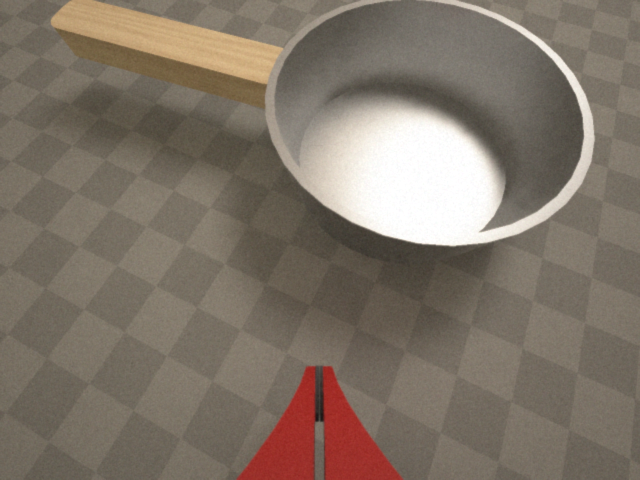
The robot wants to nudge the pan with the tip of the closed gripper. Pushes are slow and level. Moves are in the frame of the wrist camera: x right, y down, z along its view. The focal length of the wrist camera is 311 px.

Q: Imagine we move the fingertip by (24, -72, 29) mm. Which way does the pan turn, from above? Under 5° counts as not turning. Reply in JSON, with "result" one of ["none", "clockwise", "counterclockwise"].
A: {"result": "none"}

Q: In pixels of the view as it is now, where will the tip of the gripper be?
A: (378, 163)

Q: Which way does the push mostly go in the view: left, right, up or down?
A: up

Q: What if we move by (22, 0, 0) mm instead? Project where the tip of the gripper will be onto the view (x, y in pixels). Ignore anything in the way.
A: (388, 370)

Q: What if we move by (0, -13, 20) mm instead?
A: (319, 313)

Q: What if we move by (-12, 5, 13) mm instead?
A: (285, 369)

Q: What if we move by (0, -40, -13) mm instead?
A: (319, 244)
